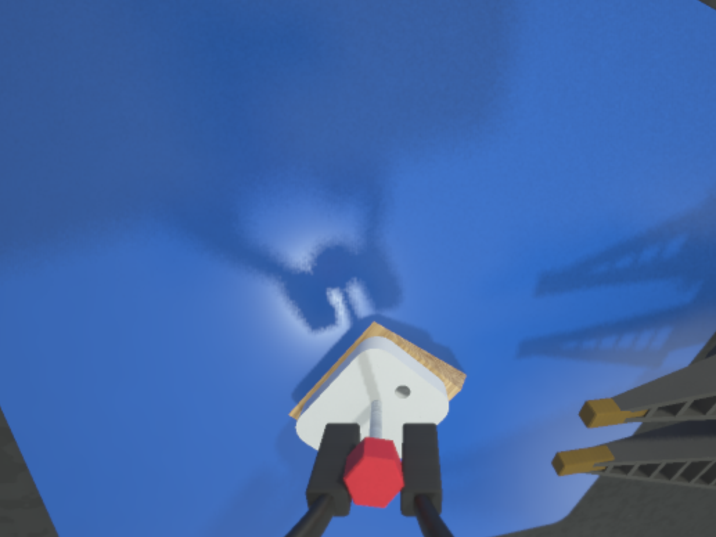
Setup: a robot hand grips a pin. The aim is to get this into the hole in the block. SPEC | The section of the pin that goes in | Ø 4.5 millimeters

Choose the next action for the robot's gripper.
Tilt the pin's tail end 2.6° to the left and 11.9° further from the camera, pivoting on its tip. Shift the pin 10 mm to the right and 6 mm nearer to the camera. Then slide it straight in.
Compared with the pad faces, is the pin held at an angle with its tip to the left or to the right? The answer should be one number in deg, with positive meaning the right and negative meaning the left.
-4.9
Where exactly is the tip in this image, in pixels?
(376, 404)
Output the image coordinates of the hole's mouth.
(402, 392)
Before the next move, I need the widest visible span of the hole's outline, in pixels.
16 px
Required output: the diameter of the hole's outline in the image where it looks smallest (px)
13 px
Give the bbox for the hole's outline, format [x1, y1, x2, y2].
[394, 385, 410, 398]
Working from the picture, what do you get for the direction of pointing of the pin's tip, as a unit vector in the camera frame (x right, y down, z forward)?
[-0.09, -0.15, 0.99]
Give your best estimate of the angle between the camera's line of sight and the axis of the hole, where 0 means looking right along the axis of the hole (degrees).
33.8°
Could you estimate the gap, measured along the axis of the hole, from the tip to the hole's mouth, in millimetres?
1 mm
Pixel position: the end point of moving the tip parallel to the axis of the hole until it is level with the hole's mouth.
(376, 404)
